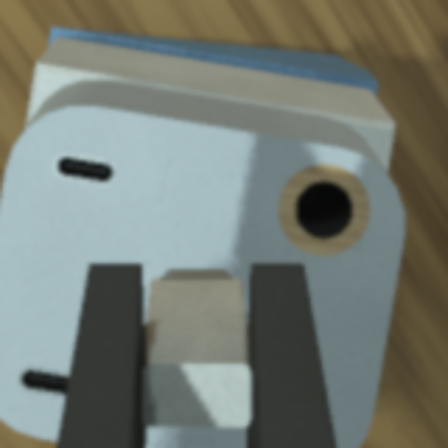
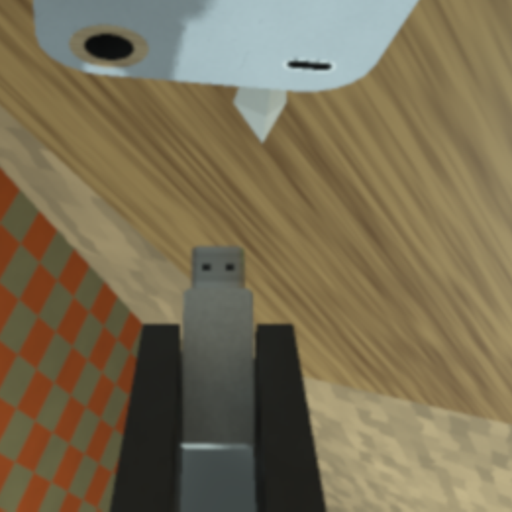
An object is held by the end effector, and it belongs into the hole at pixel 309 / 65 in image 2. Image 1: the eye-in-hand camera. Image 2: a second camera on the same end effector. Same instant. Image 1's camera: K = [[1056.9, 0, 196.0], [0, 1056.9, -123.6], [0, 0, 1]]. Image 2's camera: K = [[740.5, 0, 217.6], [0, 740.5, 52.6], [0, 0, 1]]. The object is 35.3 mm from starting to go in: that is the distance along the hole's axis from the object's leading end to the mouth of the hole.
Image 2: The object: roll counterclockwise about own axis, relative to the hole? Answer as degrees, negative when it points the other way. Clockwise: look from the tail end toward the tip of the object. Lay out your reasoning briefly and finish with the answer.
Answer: Across its tip, its midline runs from (192, 248) to (244, 248)
Matched to the hole, that would run from (192, 246) to (243, 249)
So it's rolled about 10° counterclockwise
So: 10

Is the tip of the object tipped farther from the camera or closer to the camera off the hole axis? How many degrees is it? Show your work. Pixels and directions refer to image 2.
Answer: If it were straight, the object would be seen about 72° from end-on
It's seen about 72° from end-on
Its tail end leans 72 - 72 = 0°
So: 0°

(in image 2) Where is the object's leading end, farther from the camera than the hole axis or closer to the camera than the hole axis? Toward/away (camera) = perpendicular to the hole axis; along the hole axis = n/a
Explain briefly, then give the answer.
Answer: Image 2: tip at (218, 248), hole at (309, 65)
Image 1: tip at (196, 278), hole at (85, 169)
Let g be the gap along the axis, d the offset away from image 2's camera, and s the offset to the right in image 2
s ≈ -16.8 mm
In image 2 it looks 27.6 mm out along the axis: 0.86 g + 0.52 d + 0.04 s = 27.6
In image 1 it looks 7.5 mm out along the axis: 0.3 g - 0.87 d + 0.39 s = 7.5
Solving: g = 35.3 mm, d = -4.0 mm
So: closer

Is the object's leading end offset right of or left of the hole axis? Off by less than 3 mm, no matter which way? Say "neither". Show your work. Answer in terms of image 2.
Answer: Tip at (218, 248), hole at (309, 65)
Gap along the axis ≈ 35.3 mm
Pushed straight in, it lands at (218, 57)
Its miss has a component of 91.2 px left
Scale that way ≈ 5.44 px/mm
Offset = 91.2 / 5.44 = 16.8 mm
So: left
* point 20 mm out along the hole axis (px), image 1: (69, 213)
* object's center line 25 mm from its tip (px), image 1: (196, 382)
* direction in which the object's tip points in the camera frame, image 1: [0.00, -0.02, 1.00]
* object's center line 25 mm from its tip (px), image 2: (218, 425)
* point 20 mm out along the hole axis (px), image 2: (317, 165)
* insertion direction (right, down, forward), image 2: [0.00, -0.84, 0.54]
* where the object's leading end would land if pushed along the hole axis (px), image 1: (196, 186)

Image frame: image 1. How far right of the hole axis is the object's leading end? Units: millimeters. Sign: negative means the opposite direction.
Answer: 17.2

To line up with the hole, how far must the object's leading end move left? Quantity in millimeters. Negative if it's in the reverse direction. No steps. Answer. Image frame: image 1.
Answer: 17.2
